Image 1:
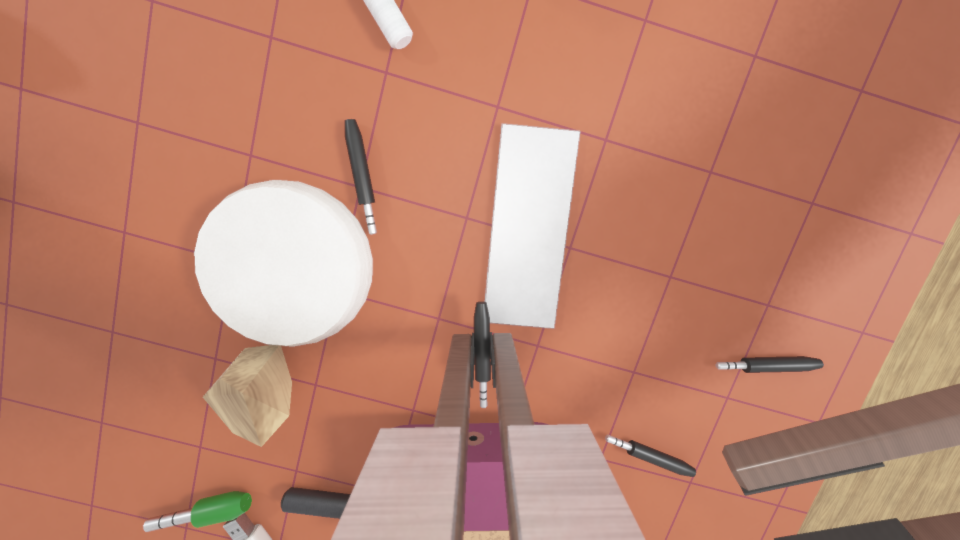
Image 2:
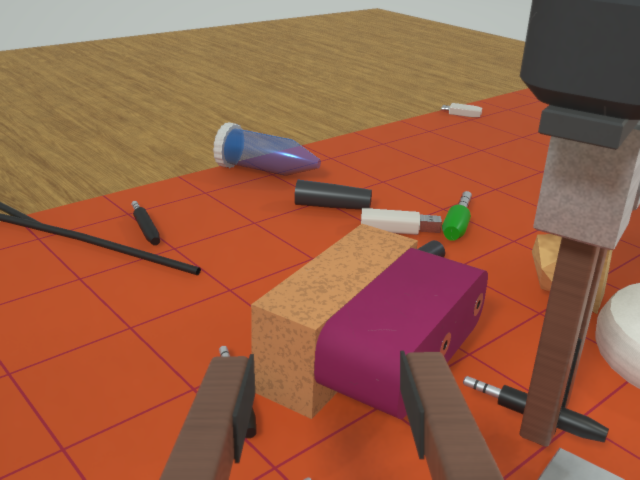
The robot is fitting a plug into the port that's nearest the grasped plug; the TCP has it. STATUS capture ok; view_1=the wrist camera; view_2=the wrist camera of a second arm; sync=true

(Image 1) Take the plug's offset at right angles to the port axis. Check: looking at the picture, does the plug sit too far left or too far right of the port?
Too far right
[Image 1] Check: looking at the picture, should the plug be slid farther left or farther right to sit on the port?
Farther left
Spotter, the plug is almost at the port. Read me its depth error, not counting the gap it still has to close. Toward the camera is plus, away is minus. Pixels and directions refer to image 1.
-8.0 mm
